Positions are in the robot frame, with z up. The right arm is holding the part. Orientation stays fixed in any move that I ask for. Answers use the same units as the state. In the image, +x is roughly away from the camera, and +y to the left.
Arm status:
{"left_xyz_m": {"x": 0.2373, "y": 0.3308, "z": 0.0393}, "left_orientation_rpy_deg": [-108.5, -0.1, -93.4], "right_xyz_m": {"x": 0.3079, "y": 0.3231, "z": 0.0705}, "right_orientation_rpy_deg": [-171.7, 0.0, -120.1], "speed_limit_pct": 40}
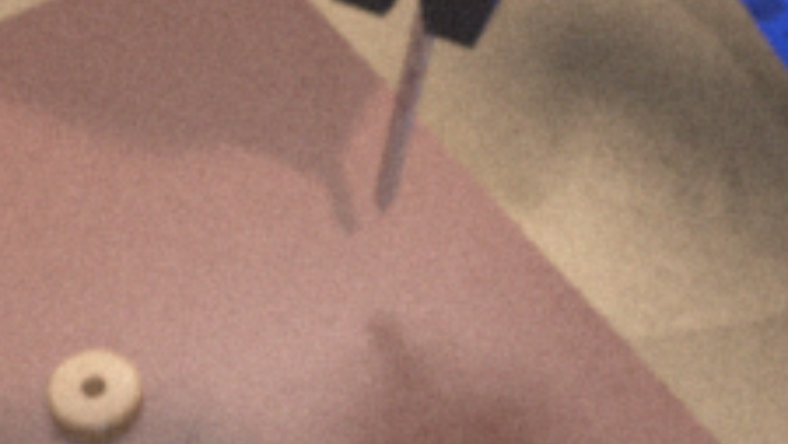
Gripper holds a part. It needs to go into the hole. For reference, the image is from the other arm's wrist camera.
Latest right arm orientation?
[-171.7, 0.0, -120.1]
